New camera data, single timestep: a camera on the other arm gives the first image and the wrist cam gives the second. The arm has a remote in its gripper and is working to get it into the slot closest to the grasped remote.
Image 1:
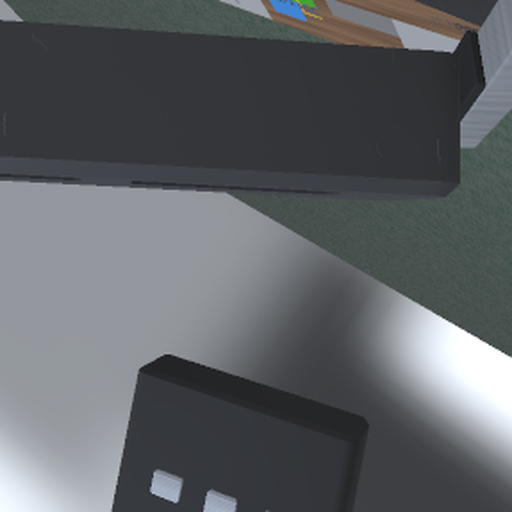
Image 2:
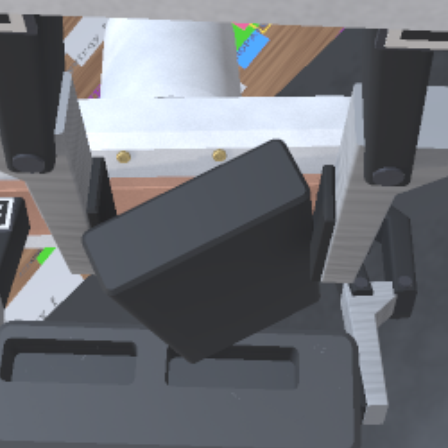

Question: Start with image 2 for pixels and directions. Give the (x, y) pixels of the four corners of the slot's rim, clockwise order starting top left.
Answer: [167, 342], [298, 346], [298, 390], [164, 386]
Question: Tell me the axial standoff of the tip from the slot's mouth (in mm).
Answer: 33.7 mm
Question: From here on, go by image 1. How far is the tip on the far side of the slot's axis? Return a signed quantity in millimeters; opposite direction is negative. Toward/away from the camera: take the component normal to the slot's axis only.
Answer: -4.1
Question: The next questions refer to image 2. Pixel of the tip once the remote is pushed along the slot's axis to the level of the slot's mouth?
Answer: [242, 351]
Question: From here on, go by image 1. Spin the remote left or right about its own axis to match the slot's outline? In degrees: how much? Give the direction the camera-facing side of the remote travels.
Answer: Right, 27 degrees
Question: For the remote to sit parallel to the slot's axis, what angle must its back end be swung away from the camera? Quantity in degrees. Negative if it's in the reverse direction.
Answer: -8
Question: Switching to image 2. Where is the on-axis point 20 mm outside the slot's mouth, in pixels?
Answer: [233, 345]
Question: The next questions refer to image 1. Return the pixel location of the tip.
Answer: [252, 391]
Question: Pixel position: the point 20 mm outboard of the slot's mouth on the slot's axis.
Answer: [234, 303]
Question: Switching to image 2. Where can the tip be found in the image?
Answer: [246, 311]
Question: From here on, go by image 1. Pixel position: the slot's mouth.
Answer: [239, 188]
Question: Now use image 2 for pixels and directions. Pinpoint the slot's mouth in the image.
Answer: [232, 366]
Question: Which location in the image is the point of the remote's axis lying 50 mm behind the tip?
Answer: [221, 264]
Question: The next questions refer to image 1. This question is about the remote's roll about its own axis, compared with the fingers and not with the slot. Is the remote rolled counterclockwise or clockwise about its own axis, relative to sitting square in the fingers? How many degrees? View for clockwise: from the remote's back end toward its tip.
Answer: Counterclockwise, 28 degrees
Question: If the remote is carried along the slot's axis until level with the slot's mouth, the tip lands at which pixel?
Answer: [259, 188]
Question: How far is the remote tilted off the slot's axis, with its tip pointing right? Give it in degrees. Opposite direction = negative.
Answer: 9
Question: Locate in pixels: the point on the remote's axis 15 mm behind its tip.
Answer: [235, 480]
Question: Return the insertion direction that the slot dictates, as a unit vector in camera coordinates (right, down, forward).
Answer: [0.05, -0.99, 0.16]
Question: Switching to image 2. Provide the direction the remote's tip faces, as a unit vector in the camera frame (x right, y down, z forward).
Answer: [0.09, 0.28, 0.96]
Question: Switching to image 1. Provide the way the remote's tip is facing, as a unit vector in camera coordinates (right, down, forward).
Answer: [0.19, -0.98, 0.02]
